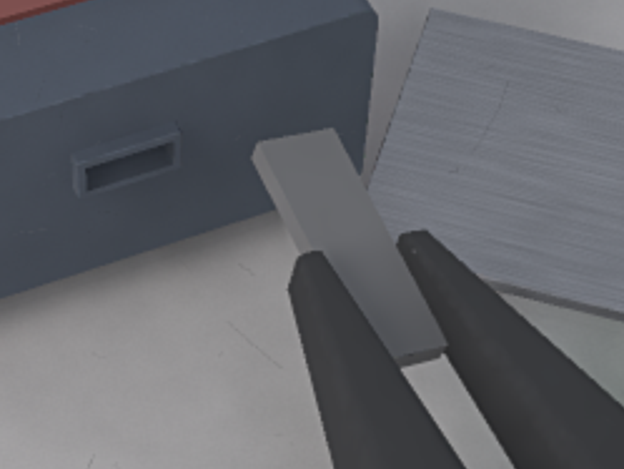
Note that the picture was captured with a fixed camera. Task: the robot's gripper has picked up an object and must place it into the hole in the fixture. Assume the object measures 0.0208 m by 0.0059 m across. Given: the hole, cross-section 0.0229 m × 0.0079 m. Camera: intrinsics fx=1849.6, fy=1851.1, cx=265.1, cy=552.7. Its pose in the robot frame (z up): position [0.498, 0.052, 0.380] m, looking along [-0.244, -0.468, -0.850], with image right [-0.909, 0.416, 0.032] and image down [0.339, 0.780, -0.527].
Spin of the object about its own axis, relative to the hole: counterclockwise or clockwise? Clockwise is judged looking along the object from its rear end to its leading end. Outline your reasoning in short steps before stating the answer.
Across its leading end, its midline runs from [254, 149] to [329, 135]
Matched to the hole, that would run from [252, 154] to [331, 130]
So it's rolled about 11° clockwise
=> Clockwise
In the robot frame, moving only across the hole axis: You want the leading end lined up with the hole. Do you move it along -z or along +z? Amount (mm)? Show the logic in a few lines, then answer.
Move right ≈ -36.1 mm, along [-0.93, 0.00, 0.37]
Move farther from the camera ≈ -11.1 mm, along [-0.37, 0.00, -0.93]
z: -36.1 × 0.37 + -11.1 × -0.93 = -3.0 mm
=> -z, 3.0 mm
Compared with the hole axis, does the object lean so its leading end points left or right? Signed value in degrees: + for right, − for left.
4
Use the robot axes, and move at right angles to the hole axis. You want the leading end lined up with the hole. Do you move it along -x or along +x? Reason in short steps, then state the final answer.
Move right ≈ -36.1 mm, along [-0.93, 0.00, 0.37]
Move farther from the camera ≈ -11.1 mm, along [-0.37, 0.00, -0.93]
x: -36.1 × -0.93 + -11.1 × -0.37 = 37.7 mm
=> +x
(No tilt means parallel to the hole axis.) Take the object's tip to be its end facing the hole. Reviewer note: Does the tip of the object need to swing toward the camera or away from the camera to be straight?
The tip needs to swing 8° away from the camera.
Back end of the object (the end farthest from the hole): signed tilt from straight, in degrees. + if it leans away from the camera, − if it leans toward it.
8°
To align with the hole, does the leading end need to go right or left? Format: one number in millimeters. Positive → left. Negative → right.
36.1
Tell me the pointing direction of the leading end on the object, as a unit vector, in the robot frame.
[-0.01, -0.99, 0.16]
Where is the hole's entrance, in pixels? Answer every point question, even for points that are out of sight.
[130, 166]
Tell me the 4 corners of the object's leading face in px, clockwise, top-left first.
[257, 141], [333, 127], [326, 143], [250, 157]
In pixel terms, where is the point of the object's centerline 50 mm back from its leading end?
[379, 311]
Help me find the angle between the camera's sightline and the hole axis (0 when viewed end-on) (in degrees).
50°
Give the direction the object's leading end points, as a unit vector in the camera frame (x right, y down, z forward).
[-0.40, -0.85, 0.33]
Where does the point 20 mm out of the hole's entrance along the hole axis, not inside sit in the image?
[163, 224]
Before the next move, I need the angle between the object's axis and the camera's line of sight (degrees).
60°
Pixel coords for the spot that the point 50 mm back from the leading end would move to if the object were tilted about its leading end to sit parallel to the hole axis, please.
[385, 290]
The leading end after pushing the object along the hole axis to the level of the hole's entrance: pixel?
[273, 113]
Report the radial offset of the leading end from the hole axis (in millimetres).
37.8 mm
